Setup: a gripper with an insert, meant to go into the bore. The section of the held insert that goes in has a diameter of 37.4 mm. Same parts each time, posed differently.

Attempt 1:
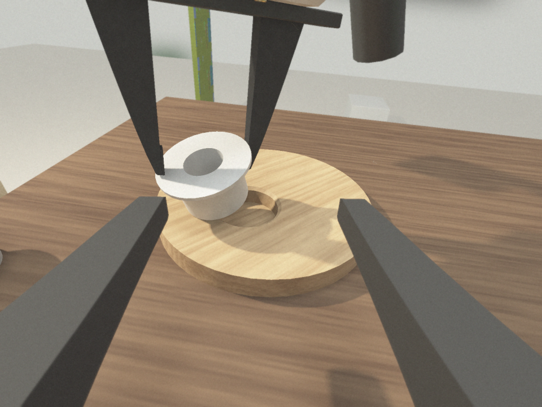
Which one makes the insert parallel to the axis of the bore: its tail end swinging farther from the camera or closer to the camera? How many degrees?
Farther, 13 degrees
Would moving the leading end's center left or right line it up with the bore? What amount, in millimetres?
Right, 17.7 mm

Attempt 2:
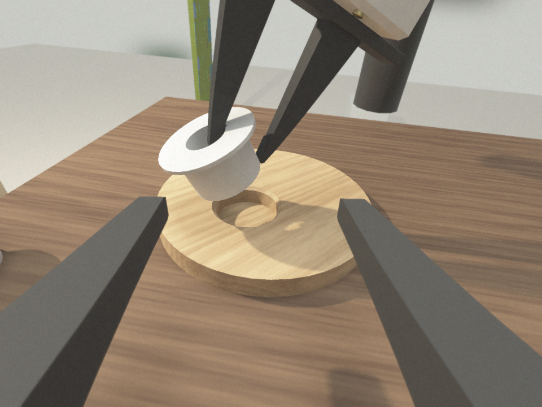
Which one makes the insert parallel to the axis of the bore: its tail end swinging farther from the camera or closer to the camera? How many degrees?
Farther, 7 degrees
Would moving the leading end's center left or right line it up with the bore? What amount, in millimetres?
Right, 10.7 mm

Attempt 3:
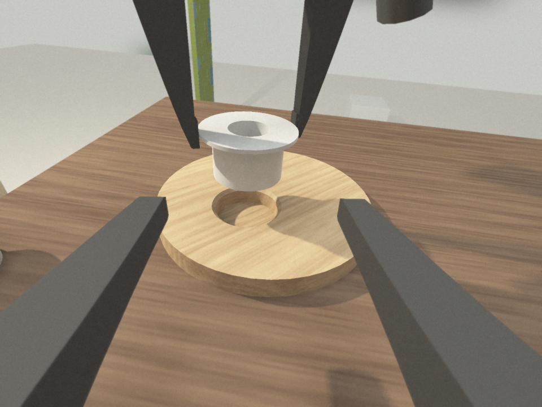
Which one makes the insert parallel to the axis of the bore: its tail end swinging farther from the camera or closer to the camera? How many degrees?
0 degrees
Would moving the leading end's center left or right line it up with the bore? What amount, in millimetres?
0.0 mm

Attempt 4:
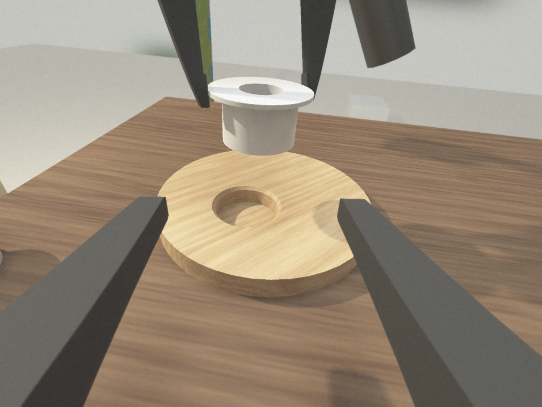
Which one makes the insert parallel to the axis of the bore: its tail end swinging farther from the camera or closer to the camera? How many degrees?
Closer, 1 degree
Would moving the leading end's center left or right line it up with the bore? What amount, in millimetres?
Left, 5.3 mm

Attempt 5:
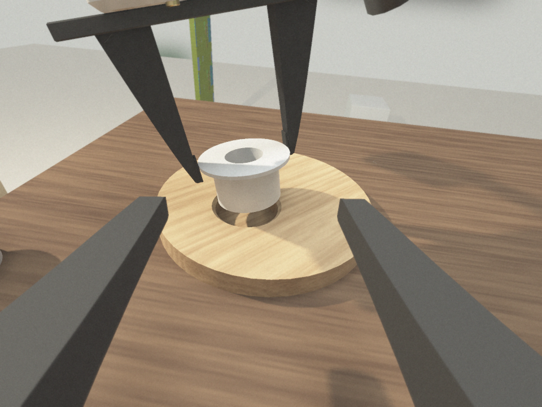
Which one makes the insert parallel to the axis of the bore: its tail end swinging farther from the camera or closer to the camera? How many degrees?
Closer, 3 degrees
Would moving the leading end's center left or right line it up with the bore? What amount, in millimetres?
Left, 1.2 mm

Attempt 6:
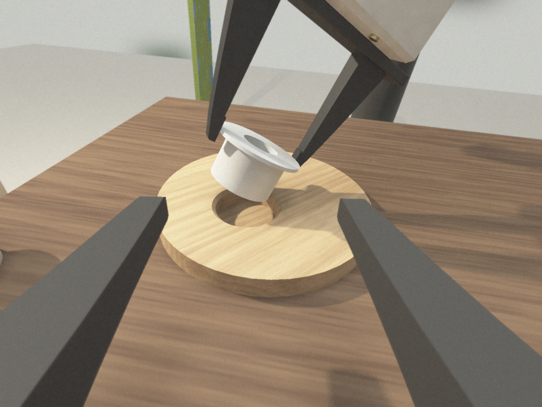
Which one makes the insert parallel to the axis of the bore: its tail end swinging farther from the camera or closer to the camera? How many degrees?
Closer, 10 degrees
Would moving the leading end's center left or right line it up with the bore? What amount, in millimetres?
Right, 4.1 mm

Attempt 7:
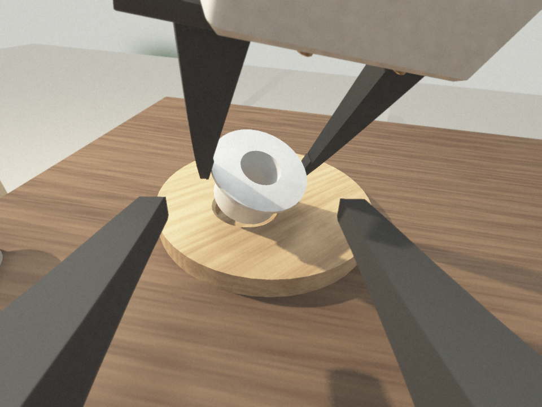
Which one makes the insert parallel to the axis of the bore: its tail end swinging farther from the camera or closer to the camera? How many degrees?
Farther, 22 degrees
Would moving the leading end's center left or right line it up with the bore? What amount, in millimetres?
Right, 0.4 mm

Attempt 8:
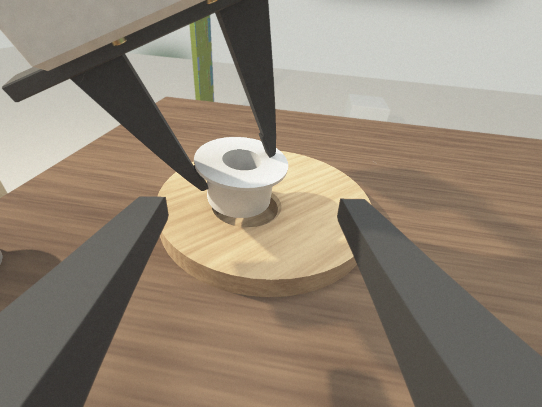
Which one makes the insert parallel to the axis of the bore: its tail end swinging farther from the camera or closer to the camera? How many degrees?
Farther, 4 degrees
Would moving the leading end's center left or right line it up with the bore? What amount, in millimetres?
Right, 4.7 mm
